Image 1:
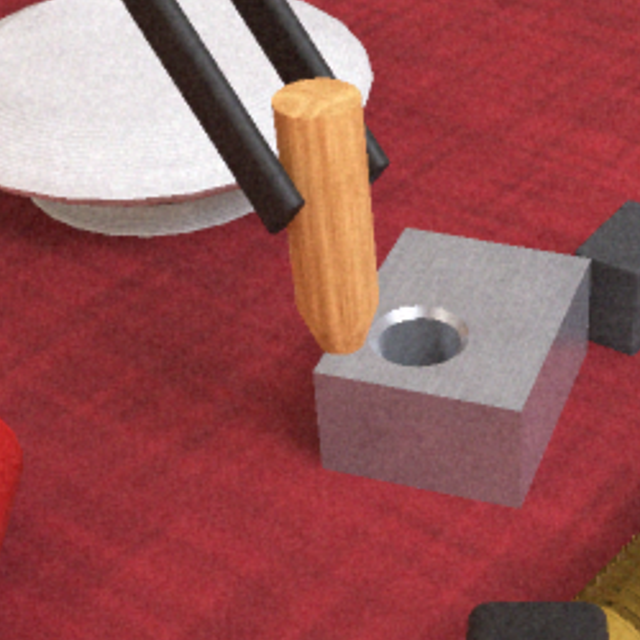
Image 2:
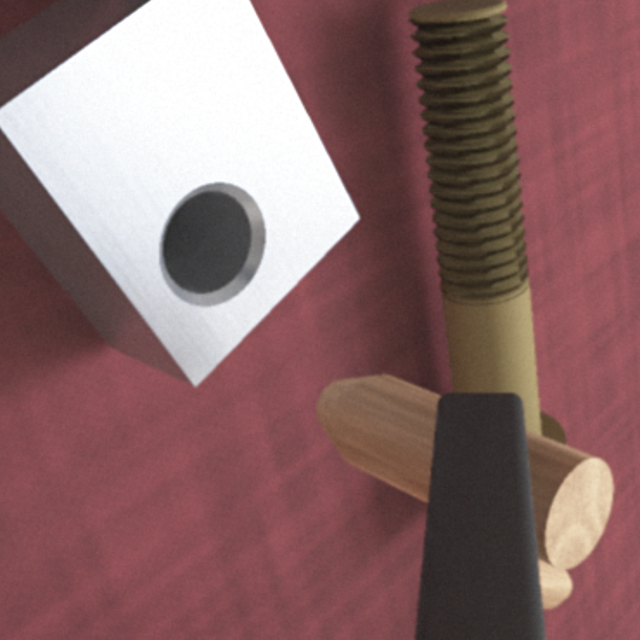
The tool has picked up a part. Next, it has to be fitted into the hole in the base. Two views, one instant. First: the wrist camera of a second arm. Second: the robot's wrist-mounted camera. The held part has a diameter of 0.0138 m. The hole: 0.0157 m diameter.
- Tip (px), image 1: (342, 341)
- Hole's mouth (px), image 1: (419, 335)
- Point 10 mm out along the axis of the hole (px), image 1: (417, 292)
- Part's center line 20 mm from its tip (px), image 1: (331, 241)
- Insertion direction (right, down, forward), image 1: [-0.01, 0.79, 0.61]
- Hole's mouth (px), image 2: (215, 244)
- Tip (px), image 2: (336, 404)
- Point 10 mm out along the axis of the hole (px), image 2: (257, 257)
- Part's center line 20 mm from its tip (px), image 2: (430, 446)
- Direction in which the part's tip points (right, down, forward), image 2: [-0.75, -0.17, 0.64]
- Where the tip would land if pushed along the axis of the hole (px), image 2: (269, 376)
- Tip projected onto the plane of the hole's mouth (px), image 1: (348, 413)

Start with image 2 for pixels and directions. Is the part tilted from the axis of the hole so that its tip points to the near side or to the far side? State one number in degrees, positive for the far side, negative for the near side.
+2

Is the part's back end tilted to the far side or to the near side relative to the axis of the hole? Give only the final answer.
Near side

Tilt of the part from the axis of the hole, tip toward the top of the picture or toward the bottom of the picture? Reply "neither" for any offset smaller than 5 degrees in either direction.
neither

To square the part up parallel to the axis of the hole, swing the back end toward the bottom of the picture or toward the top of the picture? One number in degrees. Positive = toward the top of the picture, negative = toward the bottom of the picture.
+1

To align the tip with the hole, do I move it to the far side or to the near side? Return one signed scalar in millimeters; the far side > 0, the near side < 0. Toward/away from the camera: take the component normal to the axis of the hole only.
-19.9

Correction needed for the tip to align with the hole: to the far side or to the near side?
Near side

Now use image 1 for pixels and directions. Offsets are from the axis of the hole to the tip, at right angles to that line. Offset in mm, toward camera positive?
21.6 mm
